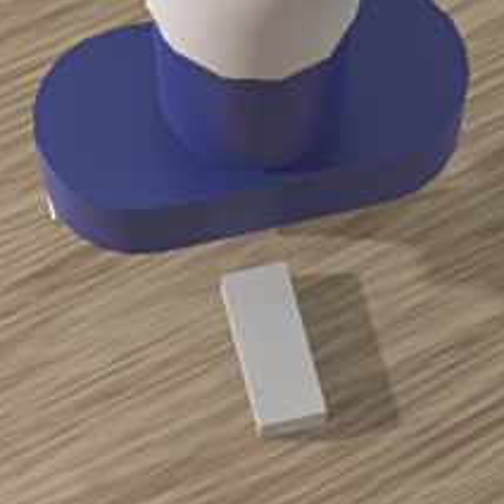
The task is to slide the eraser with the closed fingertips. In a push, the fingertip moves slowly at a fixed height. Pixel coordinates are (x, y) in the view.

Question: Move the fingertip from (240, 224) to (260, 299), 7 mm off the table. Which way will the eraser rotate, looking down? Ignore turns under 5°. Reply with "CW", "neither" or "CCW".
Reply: neither
